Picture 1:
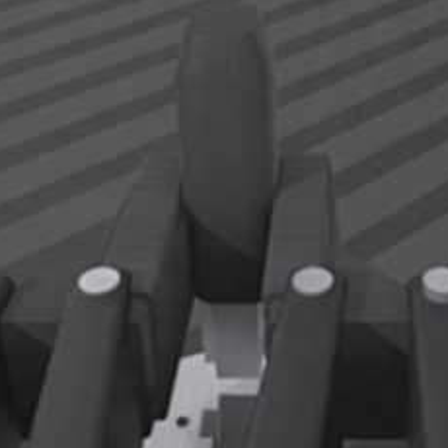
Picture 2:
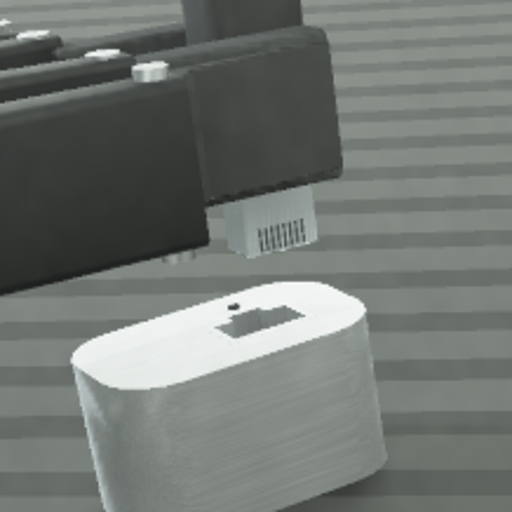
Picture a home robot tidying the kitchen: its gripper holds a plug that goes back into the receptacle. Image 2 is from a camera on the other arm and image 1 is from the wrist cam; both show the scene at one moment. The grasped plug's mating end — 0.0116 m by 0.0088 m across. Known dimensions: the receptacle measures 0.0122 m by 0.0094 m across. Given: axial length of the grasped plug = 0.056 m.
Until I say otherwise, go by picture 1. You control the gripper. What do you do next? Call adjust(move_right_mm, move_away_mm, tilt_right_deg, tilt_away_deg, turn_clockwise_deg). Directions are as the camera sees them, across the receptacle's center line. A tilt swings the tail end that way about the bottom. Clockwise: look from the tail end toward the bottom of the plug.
adjust(-0.9, -3.9, 2, -4, 0)

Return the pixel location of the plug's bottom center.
(242, 353)

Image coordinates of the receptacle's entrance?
(237, 424)

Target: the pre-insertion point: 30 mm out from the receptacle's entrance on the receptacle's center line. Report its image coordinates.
(235, 273)

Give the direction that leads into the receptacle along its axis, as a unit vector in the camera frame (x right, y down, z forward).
[-0.04, 0.88, 0.46]

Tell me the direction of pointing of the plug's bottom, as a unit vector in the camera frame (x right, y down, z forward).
[0.00, 0.91, 0.41]

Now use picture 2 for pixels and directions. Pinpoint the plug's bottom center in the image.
(273, 246)

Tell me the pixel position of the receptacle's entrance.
(260, 322)

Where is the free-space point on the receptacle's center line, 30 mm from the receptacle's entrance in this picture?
(226, 126)

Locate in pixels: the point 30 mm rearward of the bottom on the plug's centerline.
(246, 41)

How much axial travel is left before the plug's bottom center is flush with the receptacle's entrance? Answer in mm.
10.9 mm

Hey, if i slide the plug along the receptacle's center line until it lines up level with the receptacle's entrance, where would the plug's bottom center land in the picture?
(284, 315)

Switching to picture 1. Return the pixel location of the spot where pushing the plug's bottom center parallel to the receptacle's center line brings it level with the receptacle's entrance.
(243, 404)

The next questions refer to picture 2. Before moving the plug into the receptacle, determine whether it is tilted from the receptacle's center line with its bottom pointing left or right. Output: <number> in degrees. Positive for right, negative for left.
-2

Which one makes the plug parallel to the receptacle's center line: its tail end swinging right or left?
Left
